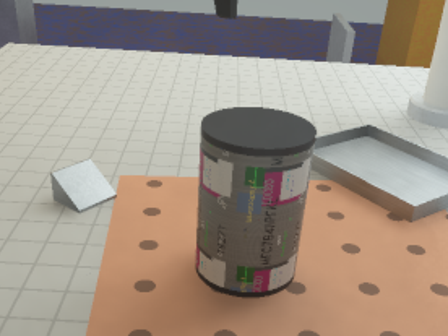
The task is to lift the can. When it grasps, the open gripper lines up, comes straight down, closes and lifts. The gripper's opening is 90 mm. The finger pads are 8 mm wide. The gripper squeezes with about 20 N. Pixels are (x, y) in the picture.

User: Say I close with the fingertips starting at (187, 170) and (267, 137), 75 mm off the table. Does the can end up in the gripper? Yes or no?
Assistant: No
